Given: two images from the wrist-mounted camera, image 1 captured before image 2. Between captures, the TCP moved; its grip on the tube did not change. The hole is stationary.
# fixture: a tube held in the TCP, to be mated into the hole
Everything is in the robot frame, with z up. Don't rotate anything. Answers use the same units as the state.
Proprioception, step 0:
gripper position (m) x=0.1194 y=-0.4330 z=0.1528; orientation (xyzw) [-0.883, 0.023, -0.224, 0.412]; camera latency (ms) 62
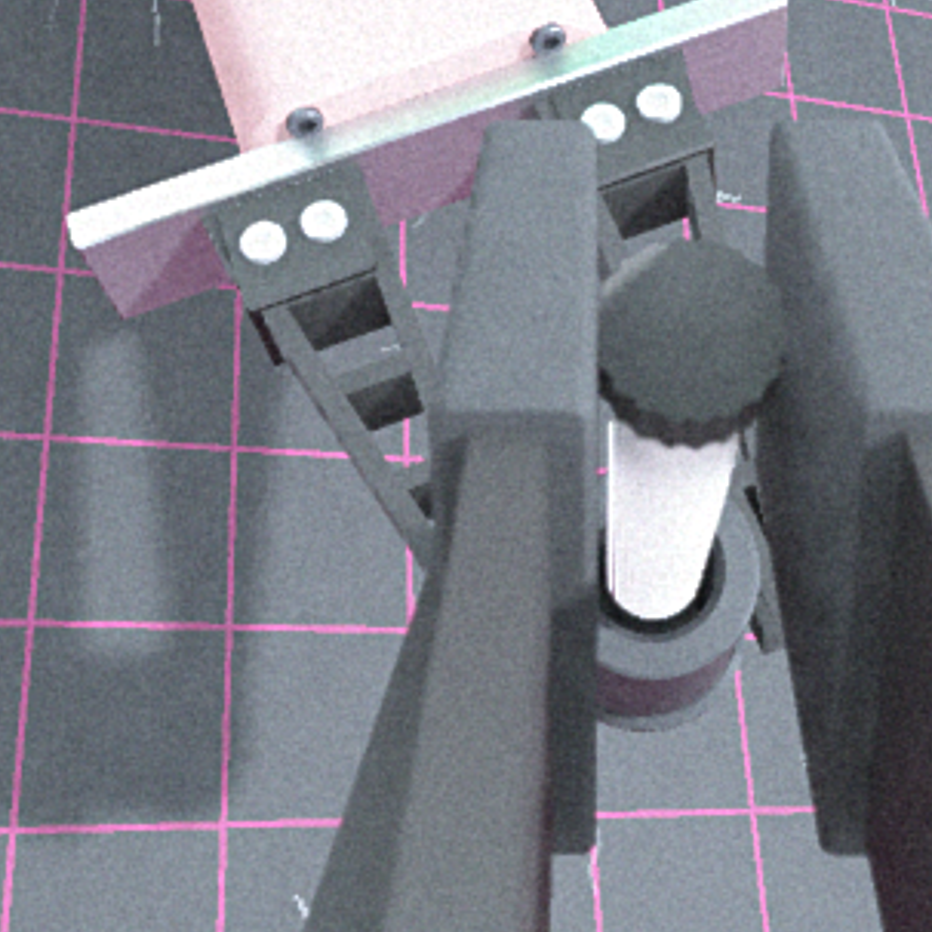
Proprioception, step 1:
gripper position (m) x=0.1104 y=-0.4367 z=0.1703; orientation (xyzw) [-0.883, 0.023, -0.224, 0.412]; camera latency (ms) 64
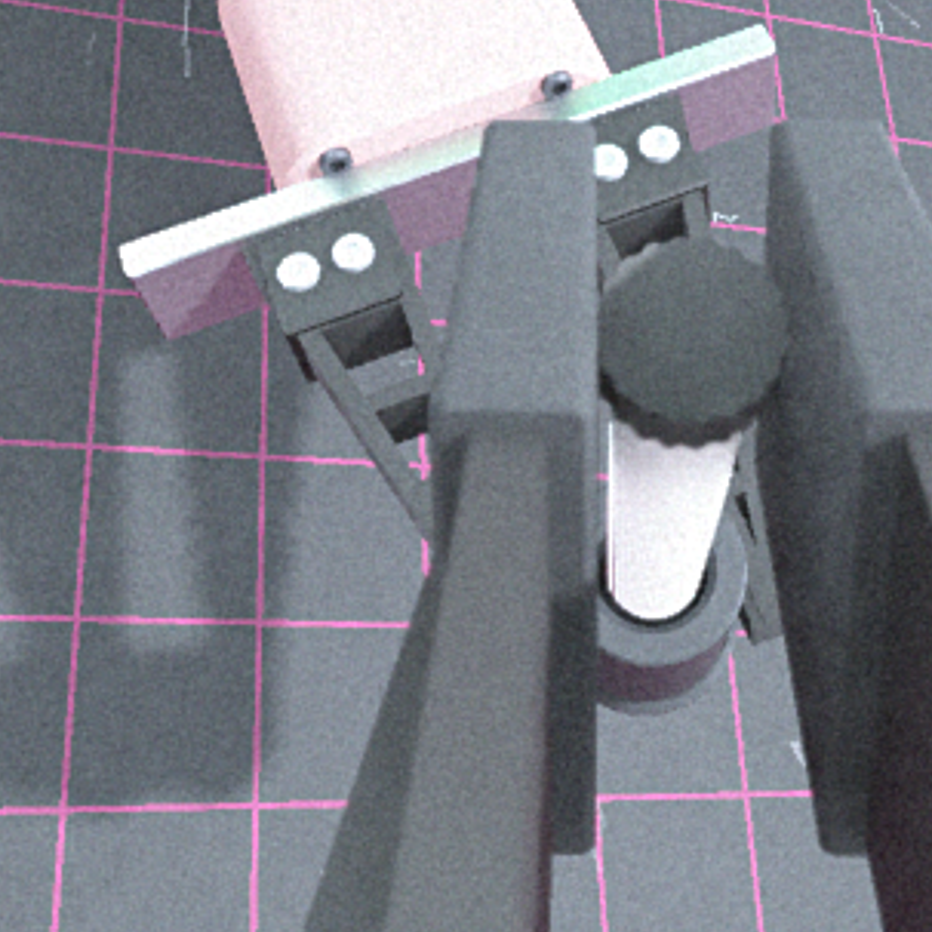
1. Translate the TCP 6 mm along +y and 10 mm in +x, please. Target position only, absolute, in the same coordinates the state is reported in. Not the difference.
x=0.1204 y=-0.4307 z=0.1703
